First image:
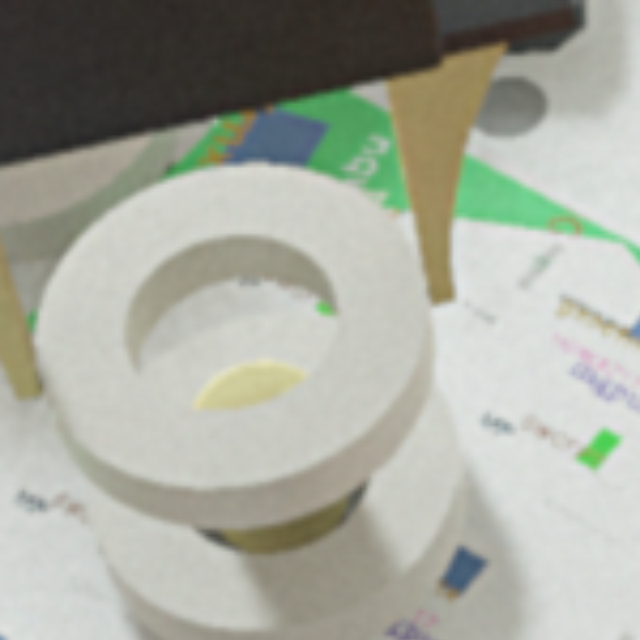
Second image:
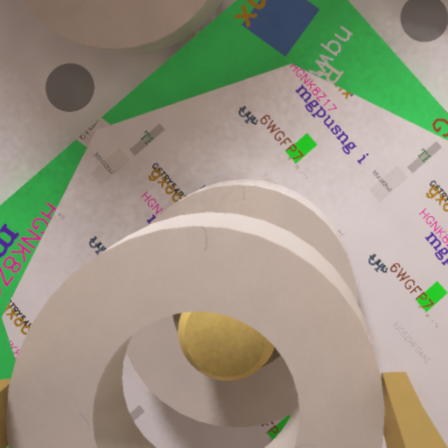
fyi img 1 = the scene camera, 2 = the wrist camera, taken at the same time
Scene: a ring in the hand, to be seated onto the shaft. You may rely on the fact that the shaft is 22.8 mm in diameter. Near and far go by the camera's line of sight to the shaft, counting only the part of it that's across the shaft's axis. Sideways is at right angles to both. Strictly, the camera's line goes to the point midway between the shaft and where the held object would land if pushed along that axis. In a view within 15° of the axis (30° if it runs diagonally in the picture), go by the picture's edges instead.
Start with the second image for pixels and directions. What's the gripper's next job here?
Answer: It's lined up and straight, so guide it straight on.
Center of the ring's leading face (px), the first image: (242, 364)
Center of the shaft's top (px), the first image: (256, 411)
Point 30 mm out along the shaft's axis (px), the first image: (226, 302)
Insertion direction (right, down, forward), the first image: [0.16, 0.65, 0.74]
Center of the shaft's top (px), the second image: (226, 334)
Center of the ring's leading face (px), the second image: (211, 375)
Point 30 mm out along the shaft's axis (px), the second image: (191, 424)
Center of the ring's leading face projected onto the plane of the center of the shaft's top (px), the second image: (225, 339)
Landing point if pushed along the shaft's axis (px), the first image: (256, 416)
